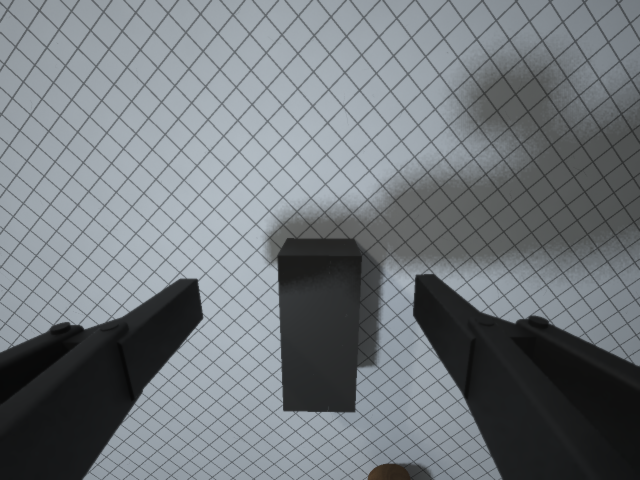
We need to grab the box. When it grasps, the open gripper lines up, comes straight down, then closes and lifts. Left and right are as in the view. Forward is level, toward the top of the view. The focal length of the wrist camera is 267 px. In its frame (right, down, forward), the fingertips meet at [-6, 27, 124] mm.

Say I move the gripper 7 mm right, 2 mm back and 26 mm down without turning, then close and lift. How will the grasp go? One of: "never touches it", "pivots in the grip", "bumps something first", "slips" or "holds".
holds
